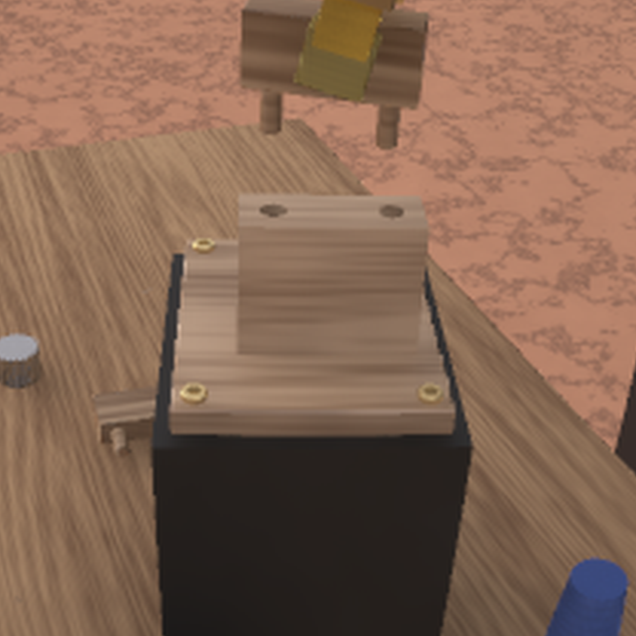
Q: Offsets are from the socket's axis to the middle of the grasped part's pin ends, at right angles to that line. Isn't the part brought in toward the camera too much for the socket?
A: No
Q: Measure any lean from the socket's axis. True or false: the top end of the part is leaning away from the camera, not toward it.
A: False
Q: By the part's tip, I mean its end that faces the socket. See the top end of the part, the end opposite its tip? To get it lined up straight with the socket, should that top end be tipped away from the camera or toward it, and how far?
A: Away from the camera, 5 degrees.
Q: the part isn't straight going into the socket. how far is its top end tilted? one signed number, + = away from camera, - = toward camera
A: -5°
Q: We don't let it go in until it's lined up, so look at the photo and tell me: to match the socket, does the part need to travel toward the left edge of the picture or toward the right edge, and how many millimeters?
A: Toward the right edge, 2.0 mm
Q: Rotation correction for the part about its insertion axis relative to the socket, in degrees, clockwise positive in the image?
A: -13
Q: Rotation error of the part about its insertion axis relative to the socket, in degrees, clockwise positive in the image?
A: +13
